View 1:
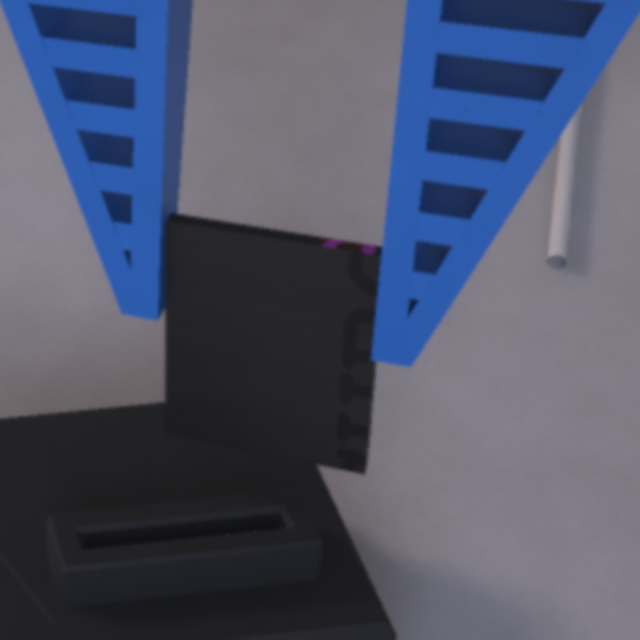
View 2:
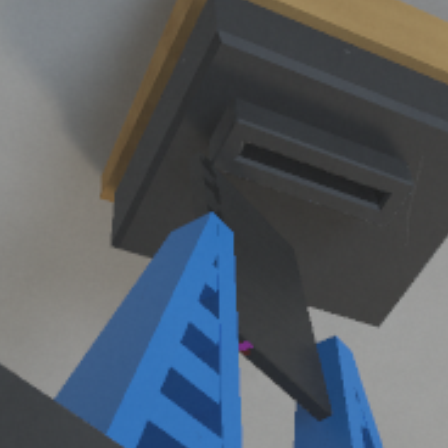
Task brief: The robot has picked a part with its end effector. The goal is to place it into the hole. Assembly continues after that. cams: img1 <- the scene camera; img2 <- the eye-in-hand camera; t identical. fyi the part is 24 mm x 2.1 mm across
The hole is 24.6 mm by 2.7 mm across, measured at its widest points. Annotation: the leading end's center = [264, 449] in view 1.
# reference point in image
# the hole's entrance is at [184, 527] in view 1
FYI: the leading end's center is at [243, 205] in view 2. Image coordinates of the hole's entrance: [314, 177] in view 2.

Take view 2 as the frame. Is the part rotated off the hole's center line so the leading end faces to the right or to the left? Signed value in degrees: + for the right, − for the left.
-2.5
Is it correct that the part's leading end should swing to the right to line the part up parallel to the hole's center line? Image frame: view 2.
yes
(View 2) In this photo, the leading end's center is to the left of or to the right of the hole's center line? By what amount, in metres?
0.011 m left
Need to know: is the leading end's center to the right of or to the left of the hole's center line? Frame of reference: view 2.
left
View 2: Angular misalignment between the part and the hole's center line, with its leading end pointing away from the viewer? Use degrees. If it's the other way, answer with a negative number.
-1.9
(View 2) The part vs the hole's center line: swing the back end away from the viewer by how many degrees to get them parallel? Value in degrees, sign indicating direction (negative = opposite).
-1.9
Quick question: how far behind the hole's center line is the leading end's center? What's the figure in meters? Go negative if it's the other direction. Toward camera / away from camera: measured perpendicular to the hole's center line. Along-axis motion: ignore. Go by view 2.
-0.002
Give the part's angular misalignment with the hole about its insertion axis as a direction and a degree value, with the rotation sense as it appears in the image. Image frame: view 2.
clockwise 29.4 deg
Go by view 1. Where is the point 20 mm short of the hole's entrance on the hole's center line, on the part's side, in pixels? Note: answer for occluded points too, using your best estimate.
[195, 399]
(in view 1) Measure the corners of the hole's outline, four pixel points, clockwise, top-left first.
[80, 529], [280, 508], [287, 524], [85, 545]
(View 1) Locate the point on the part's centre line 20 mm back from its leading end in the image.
[270, 318]
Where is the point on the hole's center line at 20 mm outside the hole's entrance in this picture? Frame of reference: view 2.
[333, 262]
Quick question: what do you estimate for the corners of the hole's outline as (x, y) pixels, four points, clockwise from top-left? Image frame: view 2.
[246, 144], [387, 195], [378, 207], [239, 158]
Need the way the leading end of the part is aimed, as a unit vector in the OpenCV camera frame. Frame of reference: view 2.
[-0.13, -0.62, 0.77]
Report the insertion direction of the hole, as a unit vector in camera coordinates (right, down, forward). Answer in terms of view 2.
[-0.09, -0.60, 0.79]
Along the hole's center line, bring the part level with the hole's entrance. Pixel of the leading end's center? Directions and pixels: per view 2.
[240, 177]
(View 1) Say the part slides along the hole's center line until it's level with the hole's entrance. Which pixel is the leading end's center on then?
[259, 492]
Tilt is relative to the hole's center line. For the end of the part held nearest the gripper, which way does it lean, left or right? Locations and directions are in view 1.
left
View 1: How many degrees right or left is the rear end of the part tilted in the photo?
3.0° left.
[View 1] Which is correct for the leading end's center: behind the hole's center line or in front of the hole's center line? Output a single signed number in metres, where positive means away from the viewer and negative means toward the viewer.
0.008
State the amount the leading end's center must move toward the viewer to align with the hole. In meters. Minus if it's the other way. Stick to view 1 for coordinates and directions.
0.008
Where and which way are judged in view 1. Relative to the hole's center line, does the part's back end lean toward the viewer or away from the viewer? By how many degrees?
0.9° toward
